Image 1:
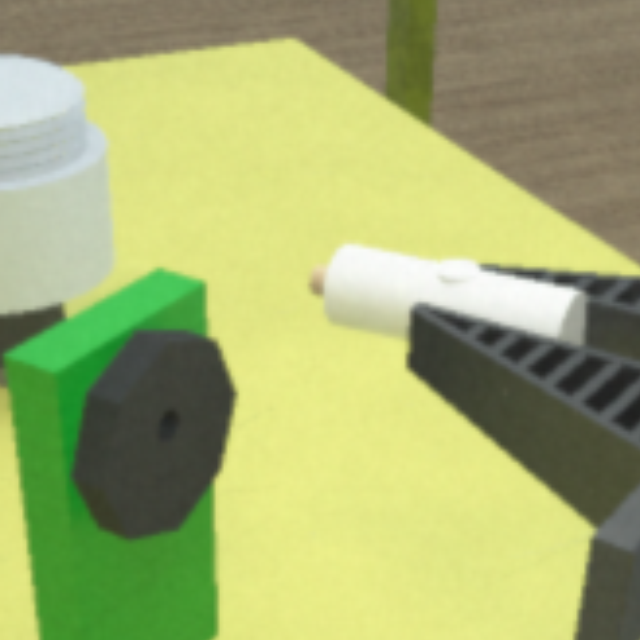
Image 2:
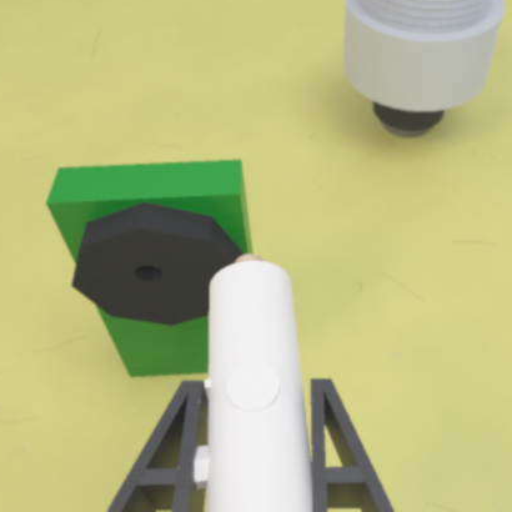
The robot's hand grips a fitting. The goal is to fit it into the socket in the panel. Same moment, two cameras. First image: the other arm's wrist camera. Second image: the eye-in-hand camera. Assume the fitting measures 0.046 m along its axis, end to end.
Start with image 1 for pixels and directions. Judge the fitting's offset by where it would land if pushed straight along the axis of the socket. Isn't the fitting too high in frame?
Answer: Yes
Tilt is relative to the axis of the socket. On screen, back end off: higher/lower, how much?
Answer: Higher, 4°
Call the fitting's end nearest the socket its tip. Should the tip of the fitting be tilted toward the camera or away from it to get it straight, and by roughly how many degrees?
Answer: Away from the camera, 2°
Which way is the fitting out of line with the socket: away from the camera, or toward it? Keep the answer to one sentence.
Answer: It is out of line away from the camera.
